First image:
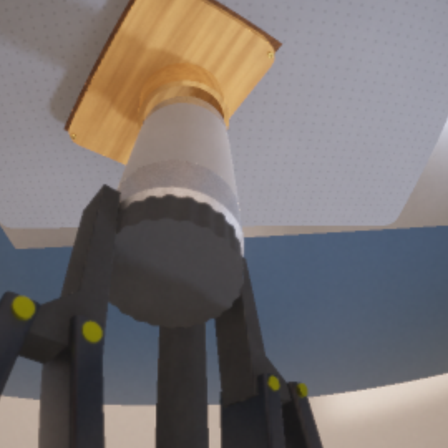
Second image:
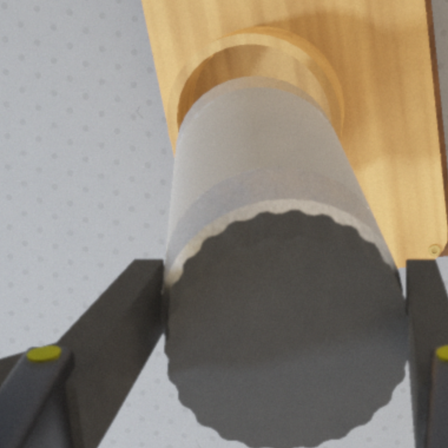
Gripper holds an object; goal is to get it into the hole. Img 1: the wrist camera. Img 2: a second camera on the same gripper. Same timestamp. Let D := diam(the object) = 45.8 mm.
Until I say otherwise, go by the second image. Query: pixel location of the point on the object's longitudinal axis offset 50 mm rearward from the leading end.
(269, 219)
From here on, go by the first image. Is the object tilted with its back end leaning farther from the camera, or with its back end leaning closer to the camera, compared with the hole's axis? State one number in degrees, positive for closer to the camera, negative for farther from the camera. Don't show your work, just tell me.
11
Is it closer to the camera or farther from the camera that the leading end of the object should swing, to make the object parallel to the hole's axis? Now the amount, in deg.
closer, 11°
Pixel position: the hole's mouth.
(183, 121)
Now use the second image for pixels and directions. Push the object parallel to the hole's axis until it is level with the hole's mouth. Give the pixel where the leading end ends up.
(267, 136)
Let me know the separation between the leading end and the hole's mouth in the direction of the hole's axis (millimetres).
24.5 mm
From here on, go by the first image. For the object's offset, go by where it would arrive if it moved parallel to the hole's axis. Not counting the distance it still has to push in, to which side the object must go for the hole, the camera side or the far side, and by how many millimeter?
To the far side, 5.7 mm.
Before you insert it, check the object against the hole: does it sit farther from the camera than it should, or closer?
Closer
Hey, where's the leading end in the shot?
(184, 135)
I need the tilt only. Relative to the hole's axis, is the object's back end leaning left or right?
left
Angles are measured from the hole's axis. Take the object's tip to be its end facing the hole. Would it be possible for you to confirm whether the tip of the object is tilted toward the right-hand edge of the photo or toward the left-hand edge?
It is tilted toward the right-hand edge.
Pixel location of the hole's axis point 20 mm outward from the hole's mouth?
(185, 140)
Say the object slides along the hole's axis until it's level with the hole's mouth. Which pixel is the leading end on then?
(182, 113)
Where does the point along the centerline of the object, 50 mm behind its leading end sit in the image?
(179, 180)
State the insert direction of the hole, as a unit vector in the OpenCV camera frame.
[-0.03, -0.73, 0.68]
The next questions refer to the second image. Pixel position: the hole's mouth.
(254, 123)
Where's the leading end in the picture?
(257, 153)
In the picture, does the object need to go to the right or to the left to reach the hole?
It needs to go to the left.
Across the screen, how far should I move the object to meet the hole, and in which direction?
4.0 mm to the left
